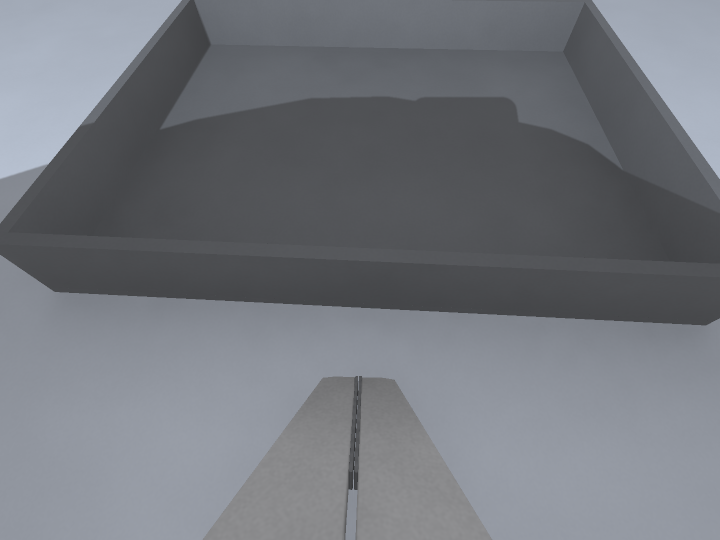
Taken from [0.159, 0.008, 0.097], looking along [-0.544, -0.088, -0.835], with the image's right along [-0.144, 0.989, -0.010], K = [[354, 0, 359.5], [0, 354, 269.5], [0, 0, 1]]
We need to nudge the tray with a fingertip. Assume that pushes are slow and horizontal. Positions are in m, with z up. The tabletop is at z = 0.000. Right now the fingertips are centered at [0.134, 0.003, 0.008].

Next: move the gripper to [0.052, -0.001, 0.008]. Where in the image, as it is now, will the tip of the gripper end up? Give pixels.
[379, 163]

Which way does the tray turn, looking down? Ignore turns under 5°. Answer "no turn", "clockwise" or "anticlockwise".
no turn
